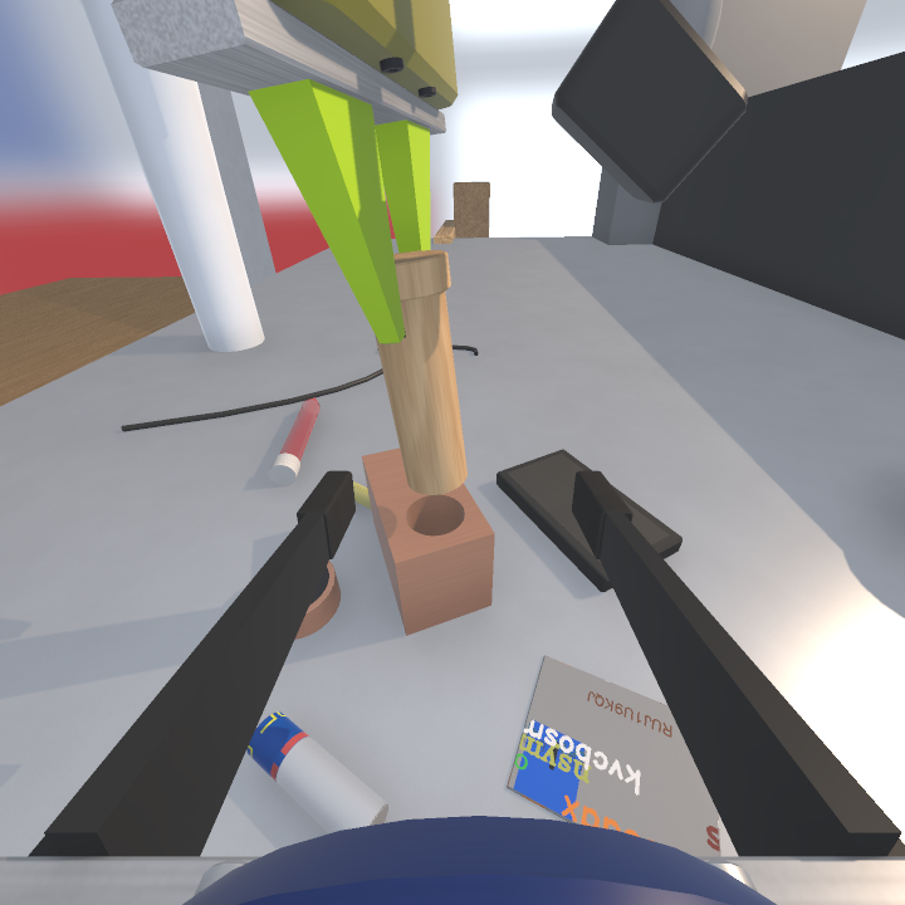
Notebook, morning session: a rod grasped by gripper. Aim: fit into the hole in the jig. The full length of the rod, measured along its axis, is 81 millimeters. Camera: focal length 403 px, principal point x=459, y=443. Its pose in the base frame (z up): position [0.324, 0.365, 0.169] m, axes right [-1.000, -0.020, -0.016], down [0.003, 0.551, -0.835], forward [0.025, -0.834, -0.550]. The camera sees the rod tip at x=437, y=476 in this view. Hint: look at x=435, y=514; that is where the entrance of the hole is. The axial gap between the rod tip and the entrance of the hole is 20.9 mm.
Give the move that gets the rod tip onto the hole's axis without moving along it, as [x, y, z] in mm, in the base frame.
[1.9, -0.2, 0.0]
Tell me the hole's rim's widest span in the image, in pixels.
59 px
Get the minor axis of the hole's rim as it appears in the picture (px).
41 px
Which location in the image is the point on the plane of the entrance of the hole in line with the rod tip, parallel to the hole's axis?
x=439, y=514
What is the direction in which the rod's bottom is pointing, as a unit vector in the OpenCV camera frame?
[0.11, 0.85, 0.52]
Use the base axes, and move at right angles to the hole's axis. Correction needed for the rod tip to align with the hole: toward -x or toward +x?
+x
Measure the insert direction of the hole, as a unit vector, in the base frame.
[0.00, 0.00, -1.00]
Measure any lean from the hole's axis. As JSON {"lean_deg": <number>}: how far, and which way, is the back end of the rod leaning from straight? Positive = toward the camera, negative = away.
{"lean_deg": -2.6}
